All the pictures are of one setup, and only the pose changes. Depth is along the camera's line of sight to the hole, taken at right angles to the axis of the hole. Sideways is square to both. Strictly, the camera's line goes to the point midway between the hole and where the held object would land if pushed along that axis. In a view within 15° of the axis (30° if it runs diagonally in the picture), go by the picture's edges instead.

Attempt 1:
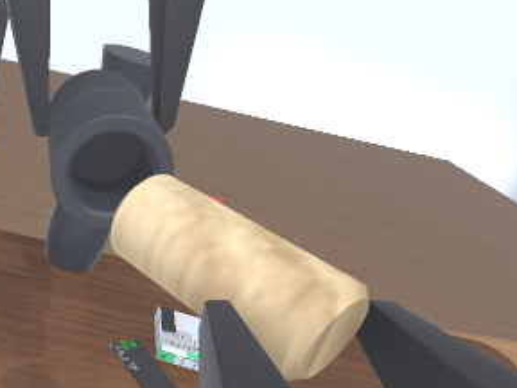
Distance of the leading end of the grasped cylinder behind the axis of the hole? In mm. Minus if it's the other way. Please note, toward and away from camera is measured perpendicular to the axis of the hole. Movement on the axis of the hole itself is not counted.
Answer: 3.3
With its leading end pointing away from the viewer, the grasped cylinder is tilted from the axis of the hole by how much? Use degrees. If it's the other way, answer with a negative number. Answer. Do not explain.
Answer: -17.4
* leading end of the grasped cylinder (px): x=140, y=213
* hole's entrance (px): x=112, y=176

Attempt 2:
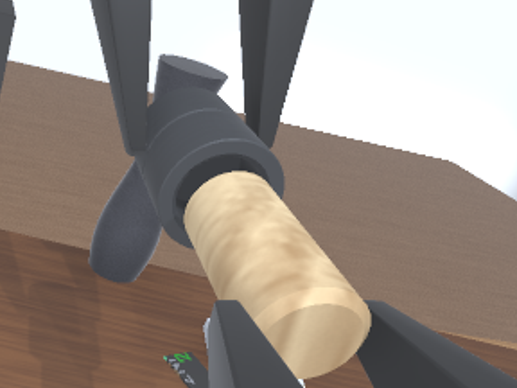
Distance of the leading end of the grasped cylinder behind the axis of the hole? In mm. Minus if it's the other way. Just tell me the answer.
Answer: 0.0
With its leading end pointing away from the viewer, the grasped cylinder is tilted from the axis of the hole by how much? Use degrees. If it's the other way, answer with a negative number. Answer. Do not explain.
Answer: 0.0
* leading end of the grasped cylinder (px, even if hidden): x=226, y=208
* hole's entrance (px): x=220, y=199

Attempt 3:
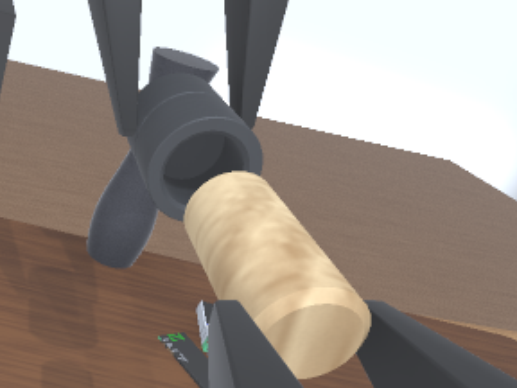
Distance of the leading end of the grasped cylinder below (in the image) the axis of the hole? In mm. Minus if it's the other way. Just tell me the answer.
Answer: 0.0
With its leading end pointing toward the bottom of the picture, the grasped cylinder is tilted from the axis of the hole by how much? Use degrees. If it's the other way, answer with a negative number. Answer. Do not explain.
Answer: 0.0
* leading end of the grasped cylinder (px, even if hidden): x=226, y=208
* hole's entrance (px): x=204, y=173

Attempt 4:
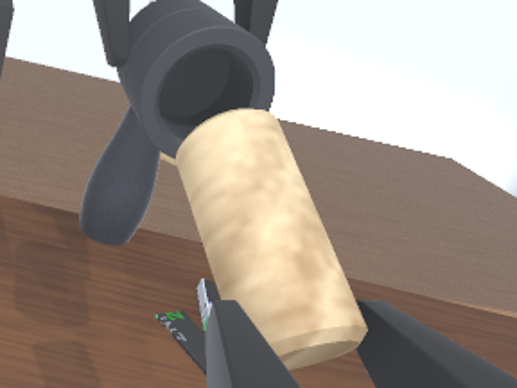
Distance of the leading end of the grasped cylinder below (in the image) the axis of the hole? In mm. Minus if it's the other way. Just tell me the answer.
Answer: 3.4
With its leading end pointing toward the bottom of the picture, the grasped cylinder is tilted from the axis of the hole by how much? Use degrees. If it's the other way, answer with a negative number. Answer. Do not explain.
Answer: -29.8
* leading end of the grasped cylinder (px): x=223, y=137
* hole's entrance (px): x=206, y=99

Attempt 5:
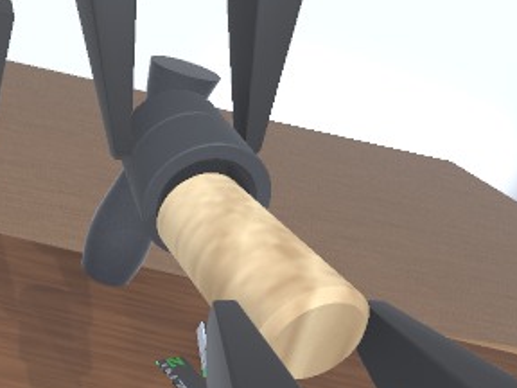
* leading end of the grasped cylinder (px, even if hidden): x=196, y=210
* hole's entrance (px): x=205, y=204

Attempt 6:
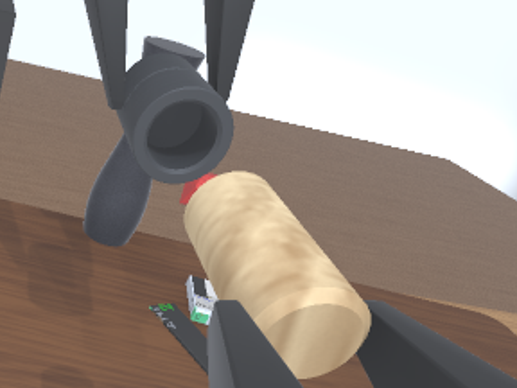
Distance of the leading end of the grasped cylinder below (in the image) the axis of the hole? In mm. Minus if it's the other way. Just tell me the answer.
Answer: 0.0
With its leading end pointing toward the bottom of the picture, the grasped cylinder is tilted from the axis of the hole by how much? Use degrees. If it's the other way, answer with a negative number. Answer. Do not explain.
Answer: 0.0
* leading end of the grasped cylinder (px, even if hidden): x=226, y=208
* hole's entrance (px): x=182, y=138
